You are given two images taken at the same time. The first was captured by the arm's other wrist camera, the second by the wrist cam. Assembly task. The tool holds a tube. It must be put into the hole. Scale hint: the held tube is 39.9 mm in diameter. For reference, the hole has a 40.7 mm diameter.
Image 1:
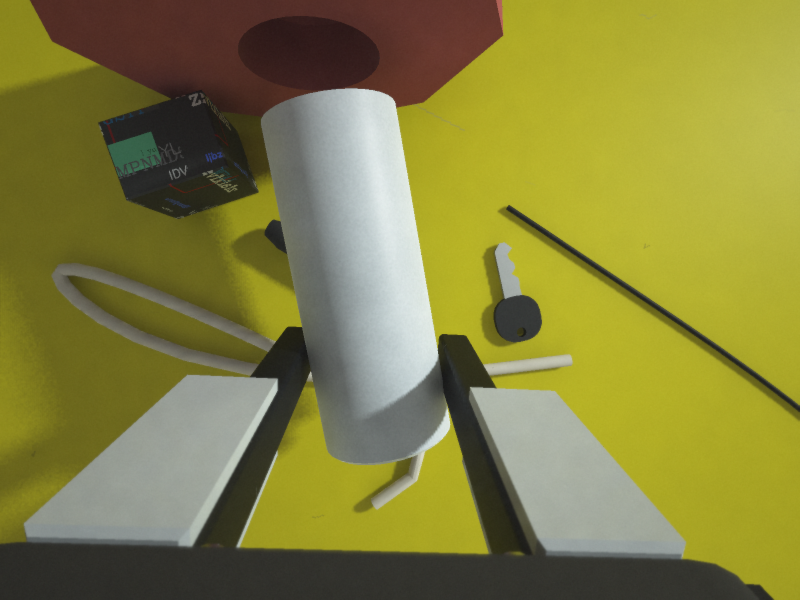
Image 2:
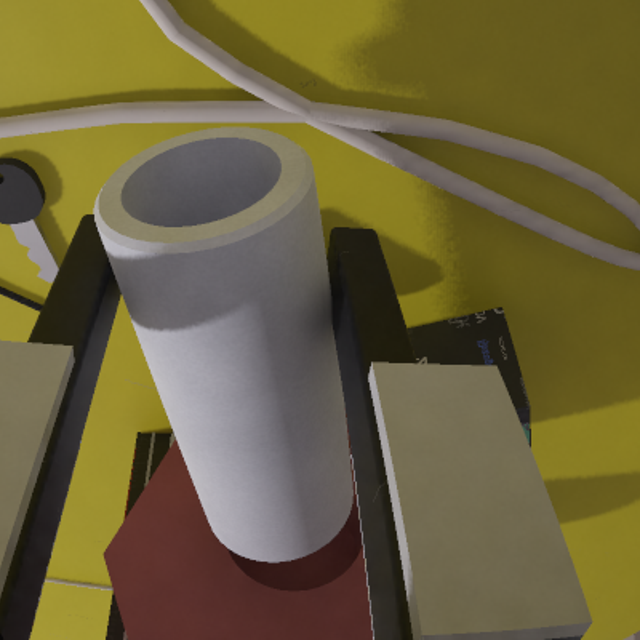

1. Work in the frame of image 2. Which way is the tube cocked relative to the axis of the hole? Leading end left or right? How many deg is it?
right, 8°
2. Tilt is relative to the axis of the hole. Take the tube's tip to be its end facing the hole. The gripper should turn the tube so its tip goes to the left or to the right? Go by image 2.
So the tip goes to the left.
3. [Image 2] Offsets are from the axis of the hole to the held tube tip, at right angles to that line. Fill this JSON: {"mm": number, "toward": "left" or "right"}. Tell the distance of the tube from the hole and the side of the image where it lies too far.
{"mm": 5, "toward": "left"}
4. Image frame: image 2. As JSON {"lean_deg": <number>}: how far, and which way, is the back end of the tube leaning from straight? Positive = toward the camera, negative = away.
{"lean_deg": -4}
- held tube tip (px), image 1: (329,116)
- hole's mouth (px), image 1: (311,59)
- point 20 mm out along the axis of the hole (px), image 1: (314,127)
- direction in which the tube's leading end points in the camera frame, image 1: [-0.17, -0.98, -0.10]
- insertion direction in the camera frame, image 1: [-0.04, -1.00, -0.02]
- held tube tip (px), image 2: (279,497)
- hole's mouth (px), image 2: (294,526)
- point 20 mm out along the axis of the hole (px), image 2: (296,492)
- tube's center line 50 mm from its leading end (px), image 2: (249,373)
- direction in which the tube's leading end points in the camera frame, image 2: [0.23, 0.78, 0.58]
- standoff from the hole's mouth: 17 mm
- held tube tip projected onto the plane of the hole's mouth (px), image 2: (278,525)
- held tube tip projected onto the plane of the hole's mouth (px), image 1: (326,59)
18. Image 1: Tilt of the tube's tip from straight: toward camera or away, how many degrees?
Toward, 3°
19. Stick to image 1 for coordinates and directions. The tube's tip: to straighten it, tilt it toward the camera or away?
Away, by 3°.
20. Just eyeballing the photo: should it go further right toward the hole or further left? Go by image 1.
It should go further left.
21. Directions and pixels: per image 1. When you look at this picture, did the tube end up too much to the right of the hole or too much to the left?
right
